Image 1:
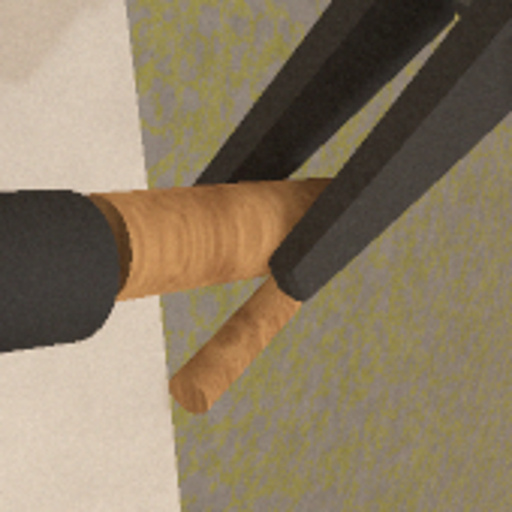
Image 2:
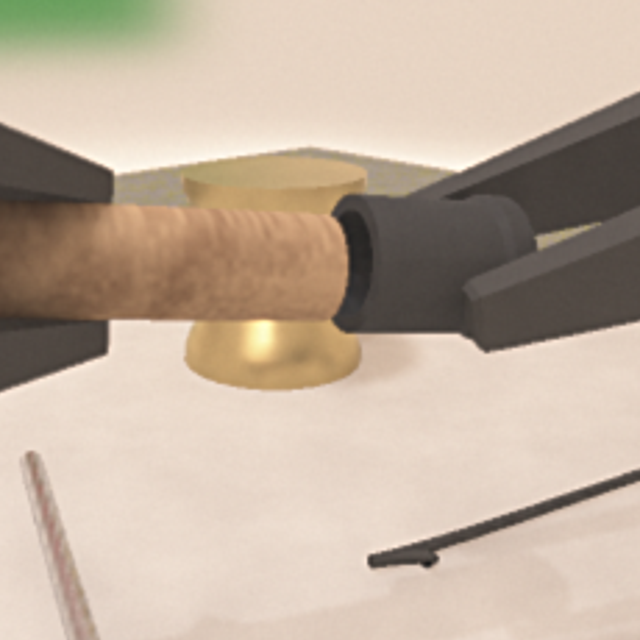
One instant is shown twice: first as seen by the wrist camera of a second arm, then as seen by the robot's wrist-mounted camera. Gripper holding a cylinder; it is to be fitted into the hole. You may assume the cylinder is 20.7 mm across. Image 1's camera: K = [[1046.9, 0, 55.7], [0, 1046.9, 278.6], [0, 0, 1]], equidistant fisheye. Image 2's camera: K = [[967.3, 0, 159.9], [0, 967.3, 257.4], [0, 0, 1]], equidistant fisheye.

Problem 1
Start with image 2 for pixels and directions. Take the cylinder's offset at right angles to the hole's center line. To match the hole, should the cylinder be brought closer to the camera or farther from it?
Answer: Farther
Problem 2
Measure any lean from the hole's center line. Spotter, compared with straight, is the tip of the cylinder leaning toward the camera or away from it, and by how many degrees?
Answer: Away from the camera, 2°
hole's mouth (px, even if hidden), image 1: (65, 266)
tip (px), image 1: (92, 249)
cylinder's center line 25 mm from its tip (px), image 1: (183, 238)
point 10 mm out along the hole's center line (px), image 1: (105, 263)
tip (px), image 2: (322, 267)
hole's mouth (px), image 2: (348, 263)
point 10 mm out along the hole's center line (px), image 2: (301, 261)
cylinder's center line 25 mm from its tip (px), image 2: (200, 264)
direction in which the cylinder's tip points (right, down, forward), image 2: [0.96, 0.03, 0.29]
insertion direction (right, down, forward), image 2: [0.97, 0.03, 0.25]
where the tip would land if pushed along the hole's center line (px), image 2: (353, 269)
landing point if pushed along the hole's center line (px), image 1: (65, 251)
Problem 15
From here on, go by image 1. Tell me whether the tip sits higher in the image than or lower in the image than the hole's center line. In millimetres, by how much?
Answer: 3 mm higher
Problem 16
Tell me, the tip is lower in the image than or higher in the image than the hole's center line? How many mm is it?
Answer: 3 mm higher
